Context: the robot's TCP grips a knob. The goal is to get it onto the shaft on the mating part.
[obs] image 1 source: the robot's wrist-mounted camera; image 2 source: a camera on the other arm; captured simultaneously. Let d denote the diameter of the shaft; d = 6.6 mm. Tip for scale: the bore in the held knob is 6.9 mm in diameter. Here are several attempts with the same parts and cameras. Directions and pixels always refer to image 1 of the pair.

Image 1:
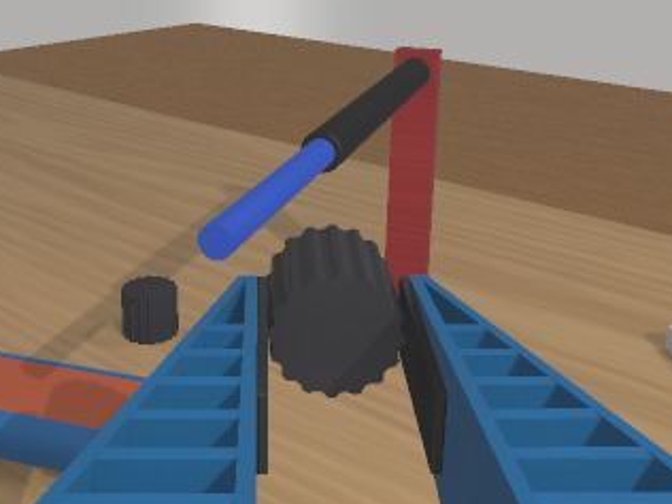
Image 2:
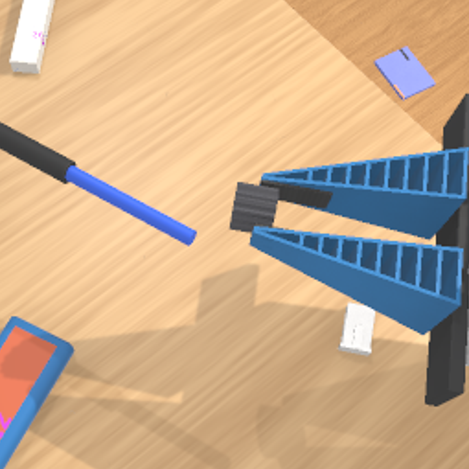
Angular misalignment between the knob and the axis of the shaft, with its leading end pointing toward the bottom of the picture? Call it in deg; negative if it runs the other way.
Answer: -3.1

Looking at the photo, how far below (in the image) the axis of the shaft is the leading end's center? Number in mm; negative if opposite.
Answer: +1
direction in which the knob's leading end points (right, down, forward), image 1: [-0.01, -0.30, 0.96]
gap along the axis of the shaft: 6 mm

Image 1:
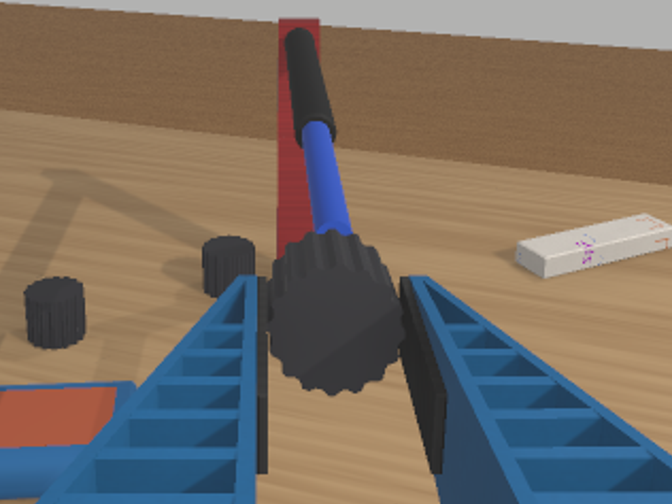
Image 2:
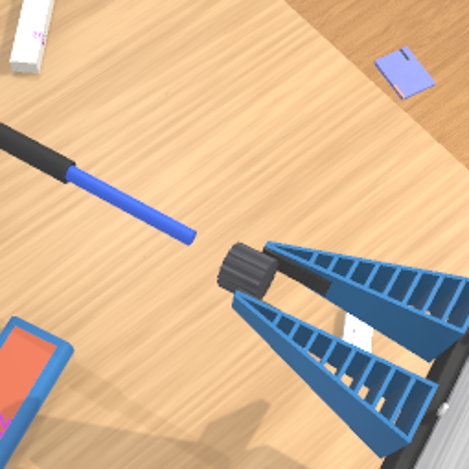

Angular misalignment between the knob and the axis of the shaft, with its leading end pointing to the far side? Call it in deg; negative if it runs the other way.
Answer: +7.1
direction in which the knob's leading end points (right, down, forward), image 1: [0.00, -0.18, 0.98]
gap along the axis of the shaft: 18 mm

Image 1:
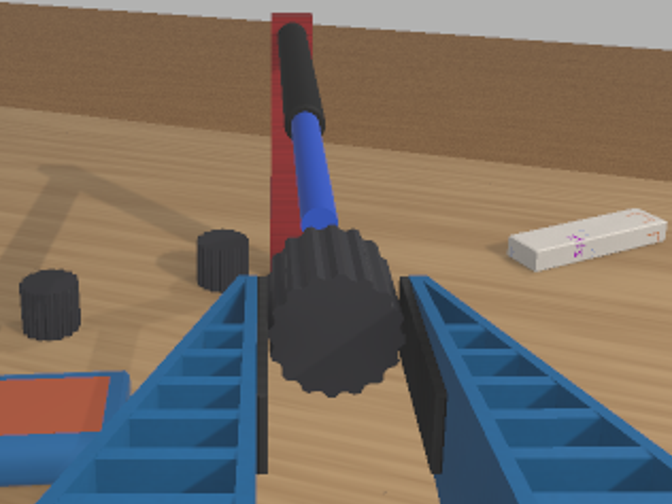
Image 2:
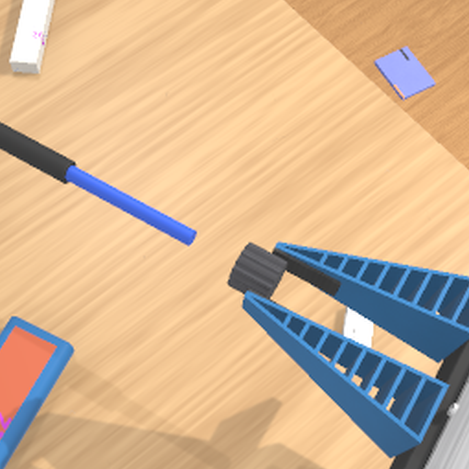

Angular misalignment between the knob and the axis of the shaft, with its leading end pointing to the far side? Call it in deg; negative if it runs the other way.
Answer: 0.0

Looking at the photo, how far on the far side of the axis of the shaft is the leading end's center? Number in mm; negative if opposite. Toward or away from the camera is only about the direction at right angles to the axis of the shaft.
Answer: 0
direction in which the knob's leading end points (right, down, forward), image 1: [-0.01, -0.30, 0.96]
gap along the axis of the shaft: 21 mm

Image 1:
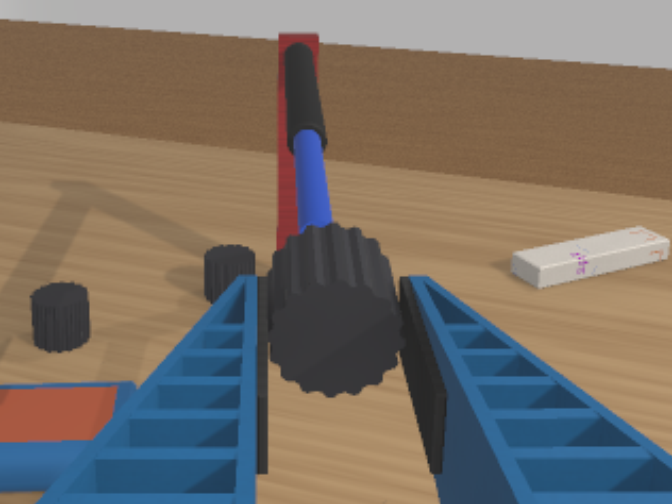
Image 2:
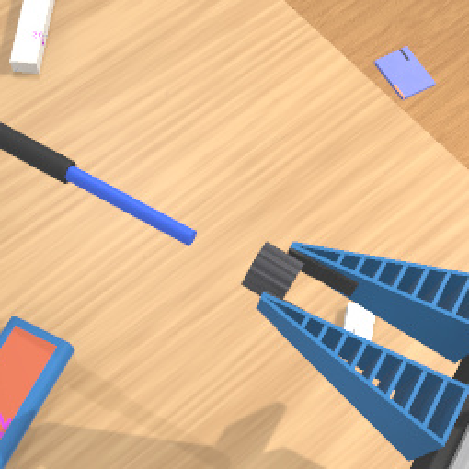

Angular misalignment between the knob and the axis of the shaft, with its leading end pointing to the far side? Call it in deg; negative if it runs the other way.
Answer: -5.1

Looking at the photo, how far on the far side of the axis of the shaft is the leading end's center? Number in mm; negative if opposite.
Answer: -5
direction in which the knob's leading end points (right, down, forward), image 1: [0.01, -0.36, 0.93]
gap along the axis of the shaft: 27 mm

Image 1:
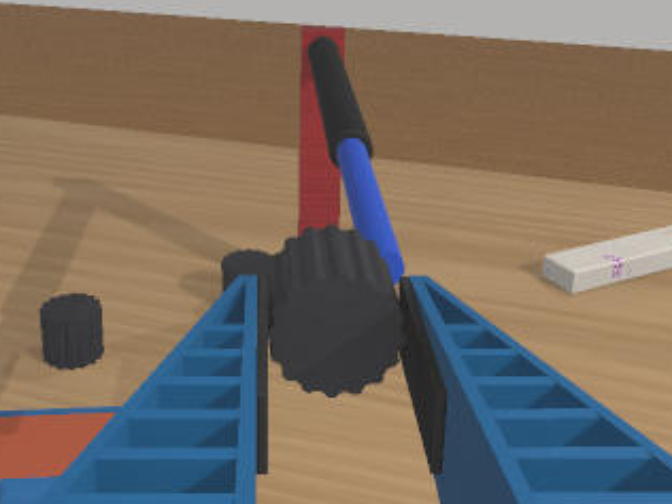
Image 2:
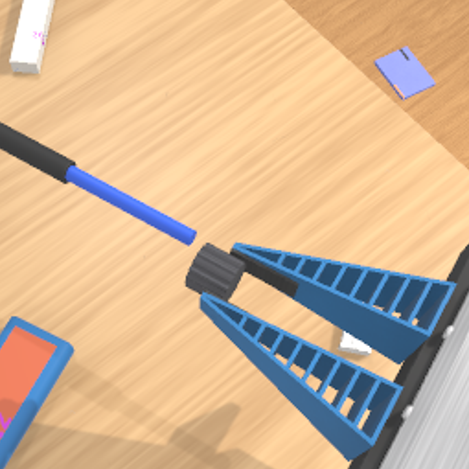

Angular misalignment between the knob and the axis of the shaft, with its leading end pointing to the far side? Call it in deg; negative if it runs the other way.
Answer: -0.3

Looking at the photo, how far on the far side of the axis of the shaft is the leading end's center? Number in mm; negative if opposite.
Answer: -4
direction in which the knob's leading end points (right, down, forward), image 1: [-0.01, -0.30, 0.95]
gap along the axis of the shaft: 8 mm

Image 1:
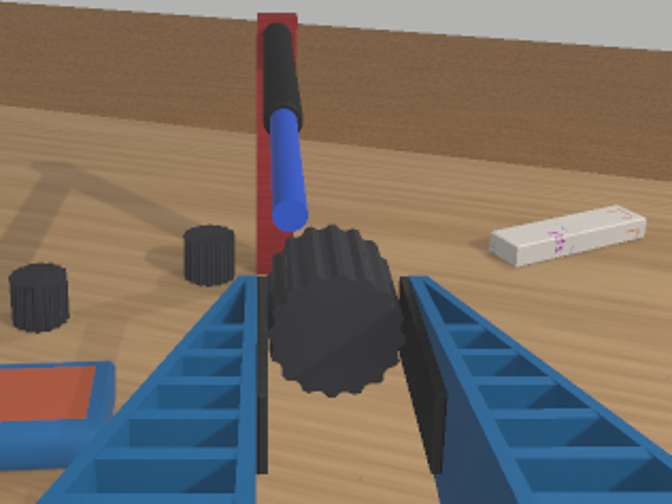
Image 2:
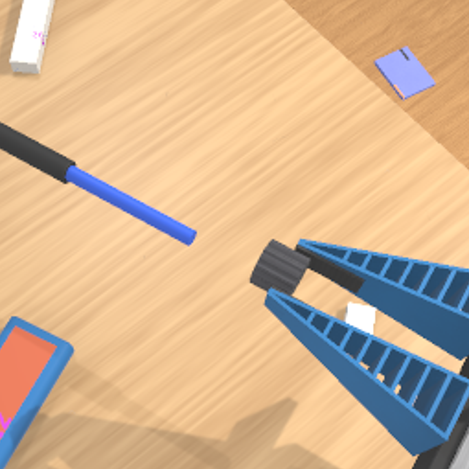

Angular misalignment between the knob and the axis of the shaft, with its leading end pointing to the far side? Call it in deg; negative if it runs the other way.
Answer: 0.0

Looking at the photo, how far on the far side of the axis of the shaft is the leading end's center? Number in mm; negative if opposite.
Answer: -1
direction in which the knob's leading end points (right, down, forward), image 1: [-0.01, -0.30, 0.96]
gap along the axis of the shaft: 29 mm
